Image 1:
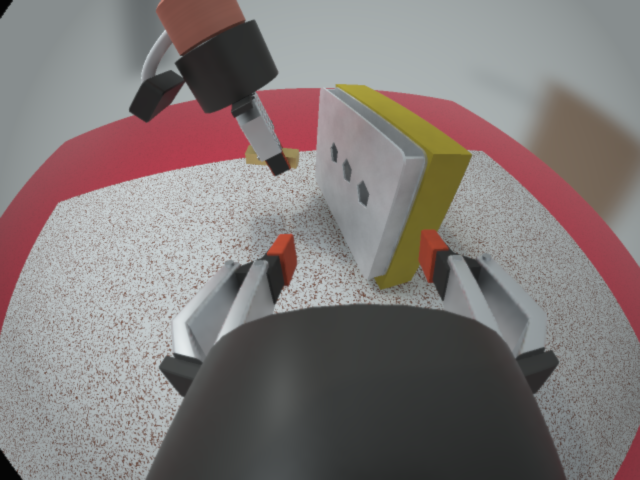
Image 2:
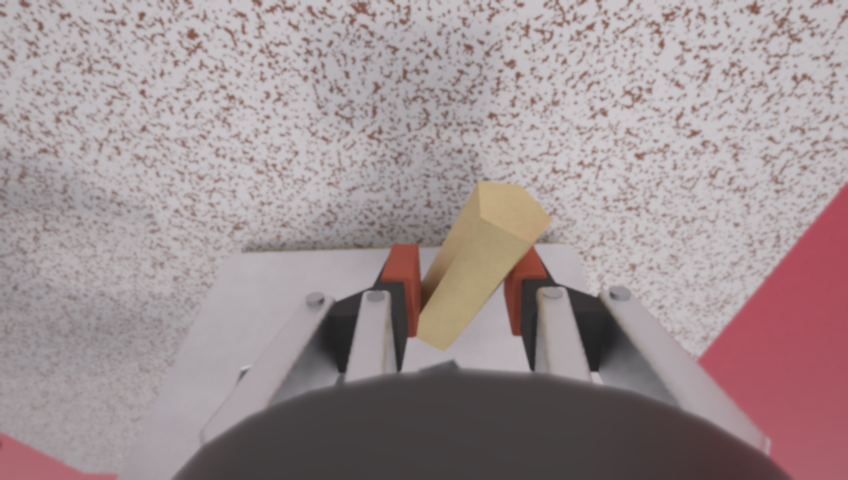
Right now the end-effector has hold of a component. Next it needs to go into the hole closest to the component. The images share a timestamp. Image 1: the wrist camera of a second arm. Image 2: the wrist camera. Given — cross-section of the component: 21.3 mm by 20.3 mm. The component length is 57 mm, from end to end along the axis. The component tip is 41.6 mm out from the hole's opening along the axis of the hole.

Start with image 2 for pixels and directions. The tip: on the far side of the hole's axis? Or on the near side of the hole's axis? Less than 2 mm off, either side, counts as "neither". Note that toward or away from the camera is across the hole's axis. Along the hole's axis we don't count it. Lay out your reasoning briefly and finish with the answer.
Image 2: tip at (434, 322), hole at (443, 385)
Image 1: tip at (297, 159), hole at (333, 153)
Let g be the gap along the axis, d the offset away from image 2's camera, and s the offset to the right in image 2
s ≈ -0.5 mm
In image 2 it looks 20.9 mm out along the axis: 0.44 g + 0.9 d = 20.9
In image 1 it looks 39.5 mm out along the axis: 0.95 g + 0.12 d + 0.3 s = 39.5
Solving: g = 41.4 mm, d = 3.0 mm
Answer: Far side
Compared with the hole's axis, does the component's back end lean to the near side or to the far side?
Near side
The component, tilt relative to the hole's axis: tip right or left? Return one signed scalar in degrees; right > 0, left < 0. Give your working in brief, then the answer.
Tip at (434, 322)
50 mm back along its center line: (500, 226)
If it were straight, that would be at (422, 213)
The difference has a component of 76.2 px right
At about 3.86 px/mm, that's 76.2 / 3.86 = 19.7 mm
Its back end leans asin(19.7 / 50) = 23° that way, so its tip points left
Answer: -23
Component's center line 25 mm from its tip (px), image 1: (275, 157)
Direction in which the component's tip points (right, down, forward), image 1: [0.99, 0.14, 0.03]
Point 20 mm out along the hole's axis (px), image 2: (440, 361)
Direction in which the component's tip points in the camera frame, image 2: [-0.32, 0.63, 0.71]
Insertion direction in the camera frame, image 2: [0.08, 0.69, 0.72]
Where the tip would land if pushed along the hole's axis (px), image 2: (441, 378)
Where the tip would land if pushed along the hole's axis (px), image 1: (333, 155)
